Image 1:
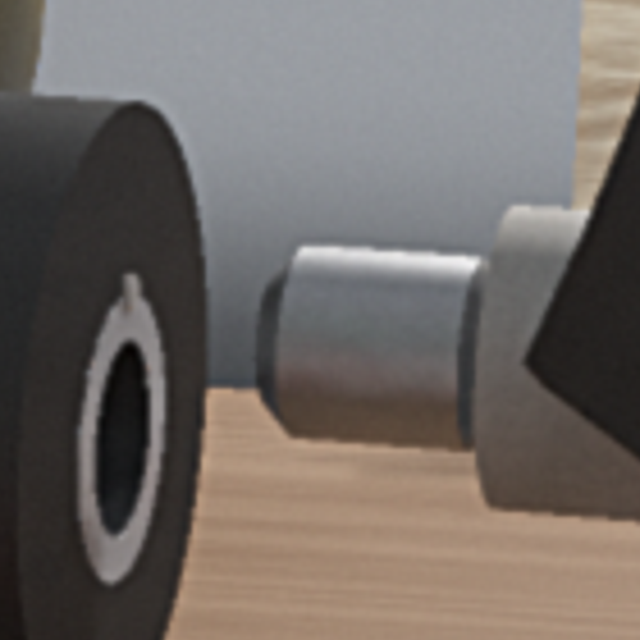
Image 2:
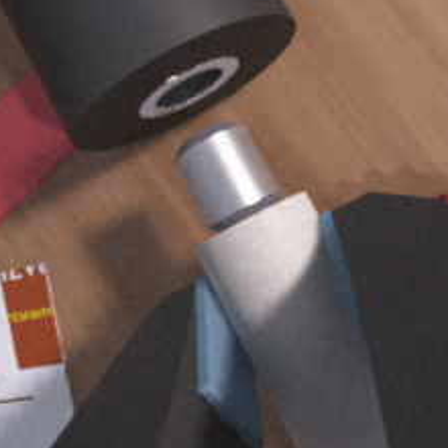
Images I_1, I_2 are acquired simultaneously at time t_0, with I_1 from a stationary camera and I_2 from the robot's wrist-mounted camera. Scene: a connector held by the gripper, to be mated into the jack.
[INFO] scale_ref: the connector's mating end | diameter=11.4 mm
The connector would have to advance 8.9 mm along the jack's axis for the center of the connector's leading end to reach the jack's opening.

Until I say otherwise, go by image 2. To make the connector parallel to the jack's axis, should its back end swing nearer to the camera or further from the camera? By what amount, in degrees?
0°
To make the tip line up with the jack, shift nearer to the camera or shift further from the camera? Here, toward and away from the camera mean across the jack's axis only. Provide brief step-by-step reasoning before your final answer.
Image 2: tip at (204, 135), jack at (189, 88)
Image 1: tip at (272, 339), jack at (122, 438)
Let g be the gap along the axis, d the offset away from image 2's camera, and s the offset to the right in image 2
s ≈ -1.3 mm
In image 2 it looks 6.9 mm out along the axis: 0.96 g + 0.27 d = 6.9
In image 1 it looks -6.5 mm across the axis (down is positive): 1.0 d + 0.03 s = -6.5
Solving: g = 9.0 mm, d = -6.5 mm
So: Further
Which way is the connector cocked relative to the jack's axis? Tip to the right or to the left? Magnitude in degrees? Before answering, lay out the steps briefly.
Tip at (204, 135)
30 mm back along its center line: (302, 322)
If it were straight, that would be at (302, 322)
The difference has a component of 0.0 px to the right
At about 7.18 px/mm, that's 0.0 / 7.18 = 0.0 mm
Its back end leans asin(0.0 / 30) = 0° that way
So: 0°
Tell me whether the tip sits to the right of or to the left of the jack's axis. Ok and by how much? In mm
Left, 1.3 mm
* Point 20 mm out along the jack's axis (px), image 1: (450, 465)
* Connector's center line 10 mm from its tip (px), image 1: (438, 352)
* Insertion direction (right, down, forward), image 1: [-0.98, -0.08, 0.19]
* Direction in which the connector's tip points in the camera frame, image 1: [-0.98, -0.08, 0.19]
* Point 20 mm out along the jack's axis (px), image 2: (249, 202)
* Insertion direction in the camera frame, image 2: [-0.46, -0.88, 0.10]
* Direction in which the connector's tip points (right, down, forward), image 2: [-0.46, -0.88, 0.10]
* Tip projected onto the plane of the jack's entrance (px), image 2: (175, 82)
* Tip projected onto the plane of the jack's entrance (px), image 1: (126, 328)
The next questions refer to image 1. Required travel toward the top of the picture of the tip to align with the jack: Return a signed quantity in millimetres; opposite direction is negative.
-6.5
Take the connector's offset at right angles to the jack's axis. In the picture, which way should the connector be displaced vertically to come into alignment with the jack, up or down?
Down
